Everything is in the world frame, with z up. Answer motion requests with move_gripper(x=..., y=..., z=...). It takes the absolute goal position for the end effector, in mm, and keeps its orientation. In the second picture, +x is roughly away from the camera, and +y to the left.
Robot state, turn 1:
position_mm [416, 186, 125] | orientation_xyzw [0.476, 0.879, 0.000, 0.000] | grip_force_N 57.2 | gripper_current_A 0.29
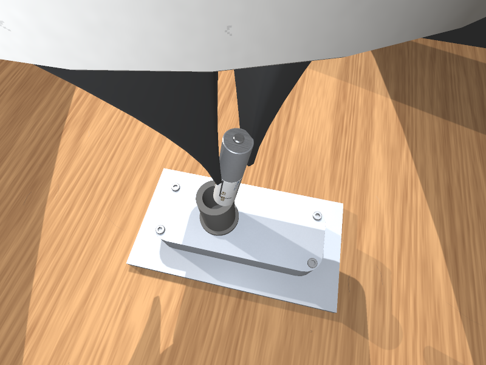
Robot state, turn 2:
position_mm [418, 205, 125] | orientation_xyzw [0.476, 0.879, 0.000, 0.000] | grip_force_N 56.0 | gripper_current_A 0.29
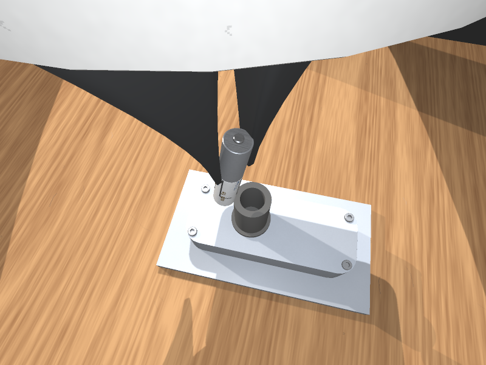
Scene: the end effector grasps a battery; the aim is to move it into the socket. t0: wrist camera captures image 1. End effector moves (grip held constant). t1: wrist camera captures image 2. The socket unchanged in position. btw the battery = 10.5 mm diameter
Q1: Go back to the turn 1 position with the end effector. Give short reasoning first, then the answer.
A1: Now at [418, 205, 125]
Move by [-2, -19, 0]
x: 418 - 2 = 416
y: 205 - 19 = 186
z: 125 + 0 = 125
So: move_gripper(x=416, y=186, z=125)
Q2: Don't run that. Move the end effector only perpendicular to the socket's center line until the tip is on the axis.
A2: move_gripper(x=420, y=192, z=125)
